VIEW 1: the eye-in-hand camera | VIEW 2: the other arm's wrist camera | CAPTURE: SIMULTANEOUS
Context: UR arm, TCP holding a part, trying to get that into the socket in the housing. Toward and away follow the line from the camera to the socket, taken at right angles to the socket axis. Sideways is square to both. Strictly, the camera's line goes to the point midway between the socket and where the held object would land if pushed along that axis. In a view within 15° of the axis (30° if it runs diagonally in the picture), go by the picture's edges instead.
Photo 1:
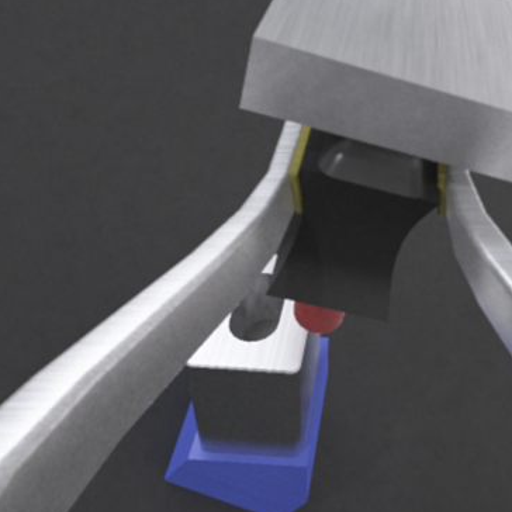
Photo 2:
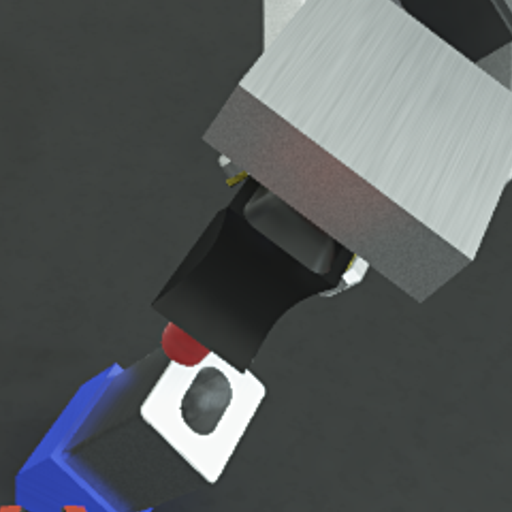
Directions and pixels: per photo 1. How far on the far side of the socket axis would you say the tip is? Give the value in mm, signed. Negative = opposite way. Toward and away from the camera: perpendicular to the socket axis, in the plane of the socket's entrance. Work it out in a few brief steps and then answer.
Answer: Photo 1: tip at [320, 298], socket at [258, 305]
Photo 2: tip at [190, 334], socket at [206, 400]
Let g be the gap along the axis, d the offset away from photo 1's camera, and s the offset to the right in photo 1
s ≈ 13.6 mm
In photo 1 it looks -0.2 mm out along the axis: 0.65 g + 0.76 d - 0.05 s = -0.2
In photo 2 it looks 3.6 mm out along the axis: 0.71 g - 0.57 d - 0.4 s = 3.6
Solving: g = 7.8 mm, d = -6.1 mm
=> -6.1
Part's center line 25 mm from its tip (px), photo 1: [348, 217]
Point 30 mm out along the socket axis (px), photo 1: [251, 207]
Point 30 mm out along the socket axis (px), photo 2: [301, 350]
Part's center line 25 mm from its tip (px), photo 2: [249, 268]
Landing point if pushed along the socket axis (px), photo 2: [168, 348]
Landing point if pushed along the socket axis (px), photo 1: [320, 321]
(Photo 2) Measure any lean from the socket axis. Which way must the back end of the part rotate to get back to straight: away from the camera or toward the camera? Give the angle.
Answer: Away from the camera, 5°
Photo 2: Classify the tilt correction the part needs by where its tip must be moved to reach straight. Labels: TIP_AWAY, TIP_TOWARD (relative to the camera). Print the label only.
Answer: TIP_TOWARD
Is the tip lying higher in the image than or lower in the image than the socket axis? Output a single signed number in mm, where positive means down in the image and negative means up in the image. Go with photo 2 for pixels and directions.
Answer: -14.7
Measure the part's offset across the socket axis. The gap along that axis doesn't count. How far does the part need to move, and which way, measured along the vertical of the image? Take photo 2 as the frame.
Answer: 14.7 mm toward the bottom
